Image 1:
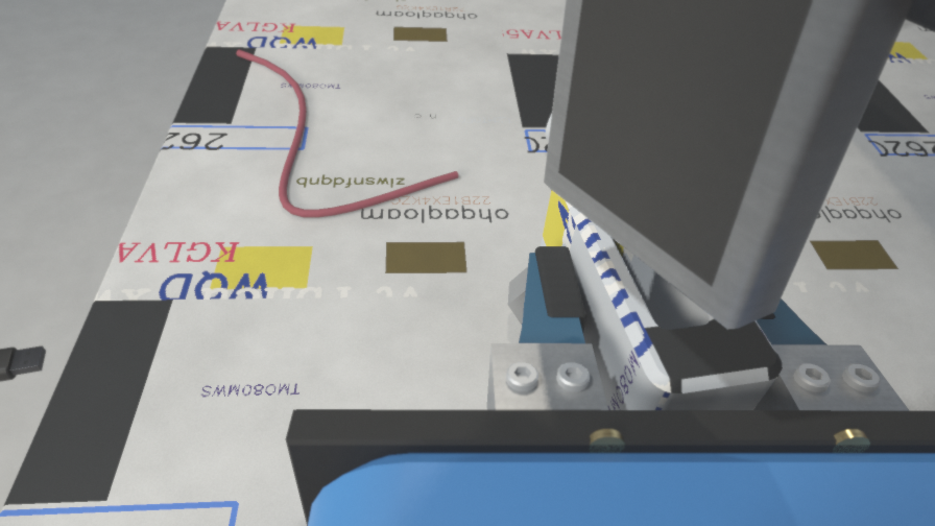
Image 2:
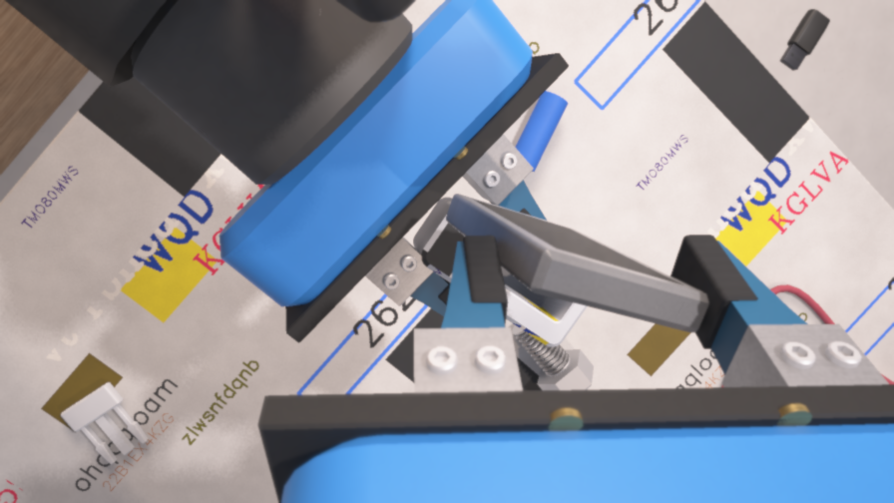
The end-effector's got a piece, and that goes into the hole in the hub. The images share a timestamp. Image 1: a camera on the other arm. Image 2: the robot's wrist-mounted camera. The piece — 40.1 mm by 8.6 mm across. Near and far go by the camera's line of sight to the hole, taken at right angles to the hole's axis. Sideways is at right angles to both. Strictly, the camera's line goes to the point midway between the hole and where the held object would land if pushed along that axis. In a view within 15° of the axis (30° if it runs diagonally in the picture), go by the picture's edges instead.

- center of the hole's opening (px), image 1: (640, 240)
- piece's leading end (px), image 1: (641, 244)
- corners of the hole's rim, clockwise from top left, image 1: (581, 175), (625, 171), (714, 321), (660, 328)
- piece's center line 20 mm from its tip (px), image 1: (674, 113)
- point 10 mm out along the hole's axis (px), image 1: (654, 200)
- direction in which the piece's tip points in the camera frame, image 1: [-0.03, 0.80, 0.60]
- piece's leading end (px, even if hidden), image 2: (510, 224)
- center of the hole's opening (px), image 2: (519, 279)
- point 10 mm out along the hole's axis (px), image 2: (527, 286)
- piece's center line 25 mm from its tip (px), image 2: (546, 246)
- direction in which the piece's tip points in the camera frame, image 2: [-0.26, -0.26, 0.93]
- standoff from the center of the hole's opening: 18 mm
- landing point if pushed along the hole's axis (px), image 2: (496, 217)
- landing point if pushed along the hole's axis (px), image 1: (612, 323)

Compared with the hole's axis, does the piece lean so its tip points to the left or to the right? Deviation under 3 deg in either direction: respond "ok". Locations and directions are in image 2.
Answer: left

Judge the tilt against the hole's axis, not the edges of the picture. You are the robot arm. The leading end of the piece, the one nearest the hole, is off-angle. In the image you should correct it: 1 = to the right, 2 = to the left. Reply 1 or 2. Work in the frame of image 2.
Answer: 1

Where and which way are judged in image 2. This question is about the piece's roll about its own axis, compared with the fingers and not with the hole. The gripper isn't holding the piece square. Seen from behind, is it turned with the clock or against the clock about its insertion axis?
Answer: It's turned with the clock.

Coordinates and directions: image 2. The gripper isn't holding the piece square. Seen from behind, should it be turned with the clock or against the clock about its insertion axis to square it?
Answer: It should be turned against the clock.

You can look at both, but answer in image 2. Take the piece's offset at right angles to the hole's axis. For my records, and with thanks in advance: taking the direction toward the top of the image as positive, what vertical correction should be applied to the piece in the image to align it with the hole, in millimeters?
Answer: -21 mm

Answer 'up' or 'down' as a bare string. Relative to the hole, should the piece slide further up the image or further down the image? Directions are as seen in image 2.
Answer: down

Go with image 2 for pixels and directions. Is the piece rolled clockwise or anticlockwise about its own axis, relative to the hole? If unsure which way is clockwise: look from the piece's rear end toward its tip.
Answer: anticlockwise

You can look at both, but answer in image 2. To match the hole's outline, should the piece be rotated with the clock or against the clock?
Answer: with

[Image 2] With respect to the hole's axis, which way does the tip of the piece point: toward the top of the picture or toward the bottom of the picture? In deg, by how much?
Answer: up, 6 deg

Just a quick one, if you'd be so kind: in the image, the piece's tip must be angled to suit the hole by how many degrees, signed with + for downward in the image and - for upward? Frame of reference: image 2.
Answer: +6°

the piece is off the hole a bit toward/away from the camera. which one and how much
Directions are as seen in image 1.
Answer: toward, 22 mm
